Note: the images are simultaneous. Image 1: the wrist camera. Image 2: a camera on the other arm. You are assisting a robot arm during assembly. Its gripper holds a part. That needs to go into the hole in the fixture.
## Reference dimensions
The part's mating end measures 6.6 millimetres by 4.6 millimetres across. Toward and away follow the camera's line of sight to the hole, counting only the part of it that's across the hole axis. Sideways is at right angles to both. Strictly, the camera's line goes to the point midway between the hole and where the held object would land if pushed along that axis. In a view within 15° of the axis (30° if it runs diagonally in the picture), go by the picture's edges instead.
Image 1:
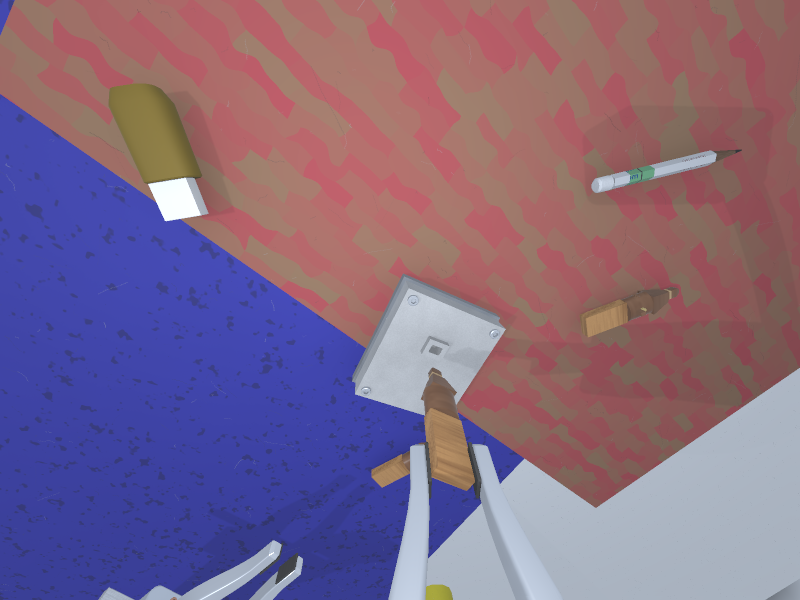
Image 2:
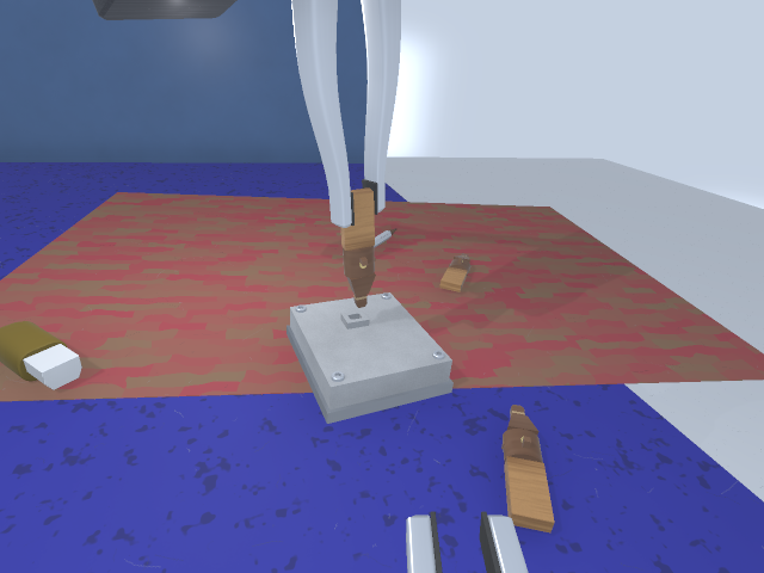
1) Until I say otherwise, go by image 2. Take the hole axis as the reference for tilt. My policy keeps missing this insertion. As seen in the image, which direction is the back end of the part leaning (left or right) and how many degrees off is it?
Left, 5 degrees
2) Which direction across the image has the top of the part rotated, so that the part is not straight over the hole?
Left
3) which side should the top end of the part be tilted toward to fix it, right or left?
right
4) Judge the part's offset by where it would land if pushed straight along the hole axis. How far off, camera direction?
7 mm too close to the camera.
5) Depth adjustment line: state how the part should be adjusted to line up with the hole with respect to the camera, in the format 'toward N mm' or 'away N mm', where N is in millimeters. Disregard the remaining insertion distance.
away 7 mm
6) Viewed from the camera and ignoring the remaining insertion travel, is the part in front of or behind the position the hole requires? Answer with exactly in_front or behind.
in_front
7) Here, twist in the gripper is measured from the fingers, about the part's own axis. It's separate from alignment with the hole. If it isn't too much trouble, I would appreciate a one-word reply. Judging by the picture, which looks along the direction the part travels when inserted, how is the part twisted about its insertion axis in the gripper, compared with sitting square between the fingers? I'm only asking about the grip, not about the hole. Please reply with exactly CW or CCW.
CW
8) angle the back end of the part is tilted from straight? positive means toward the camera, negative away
+4°
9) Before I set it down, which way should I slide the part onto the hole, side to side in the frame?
Left
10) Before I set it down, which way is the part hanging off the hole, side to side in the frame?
Right
